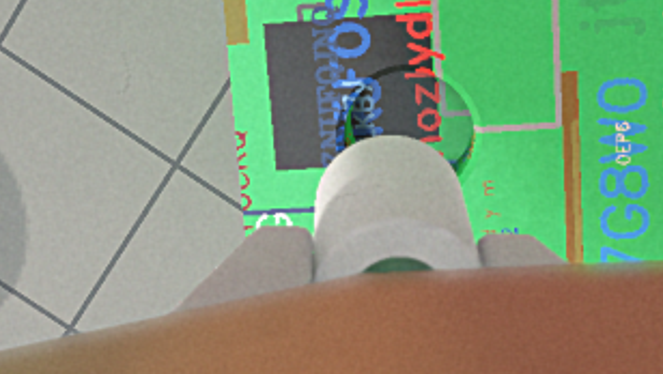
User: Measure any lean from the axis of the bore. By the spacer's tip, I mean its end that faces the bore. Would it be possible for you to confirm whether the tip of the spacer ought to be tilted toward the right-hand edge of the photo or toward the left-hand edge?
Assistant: It ought to be tilted toward the right-hand edge.
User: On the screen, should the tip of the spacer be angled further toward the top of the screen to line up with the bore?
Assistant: No
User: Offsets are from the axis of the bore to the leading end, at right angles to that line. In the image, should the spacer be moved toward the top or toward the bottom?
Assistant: Bottom
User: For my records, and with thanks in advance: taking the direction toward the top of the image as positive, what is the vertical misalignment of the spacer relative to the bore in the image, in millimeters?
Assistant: +1 mm
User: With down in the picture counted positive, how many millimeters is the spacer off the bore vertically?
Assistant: -1 mm
